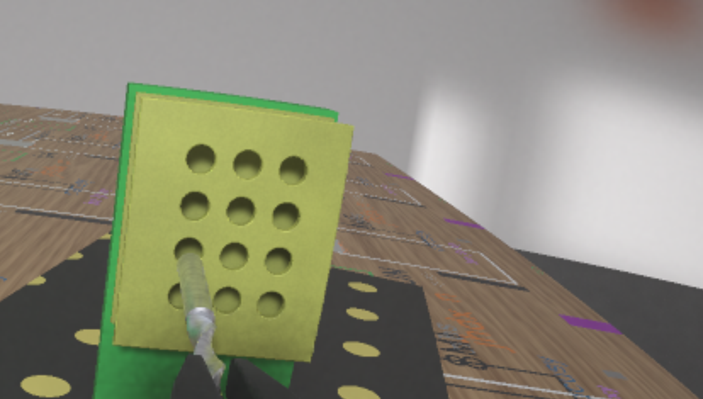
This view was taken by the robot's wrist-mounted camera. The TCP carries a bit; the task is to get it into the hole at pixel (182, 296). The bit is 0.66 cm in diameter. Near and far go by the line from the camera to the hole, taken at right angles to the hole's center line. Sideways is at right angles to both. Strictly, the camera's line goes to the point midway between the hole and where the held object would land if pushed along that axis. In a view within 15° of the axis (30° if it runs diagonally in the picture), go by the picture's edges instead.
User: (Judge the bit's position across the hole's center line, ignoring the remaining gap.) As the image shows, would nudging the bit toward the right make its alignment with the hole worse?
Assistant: Yes
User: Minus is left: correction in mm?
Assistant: -5.0 mm
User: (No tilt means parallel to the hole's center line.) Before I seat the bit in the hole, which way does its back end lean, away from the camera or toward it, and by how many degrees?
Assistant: Away from the camera, by 6 degrees.
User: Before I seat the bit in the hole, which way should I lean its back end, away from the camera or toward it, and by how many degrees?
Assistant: Toward the camera, by 6 degrees.
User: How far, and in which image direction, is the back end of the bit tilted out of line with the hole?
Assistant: 5° to the left
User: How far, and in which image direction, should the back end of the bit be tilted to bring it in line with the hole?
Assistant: 5° to the right
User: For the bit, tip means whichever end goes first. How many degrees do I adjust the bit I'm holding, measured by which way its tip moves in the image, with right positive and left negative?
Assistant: -5°
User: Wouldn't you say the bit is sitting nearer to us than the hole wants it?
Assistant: Yes
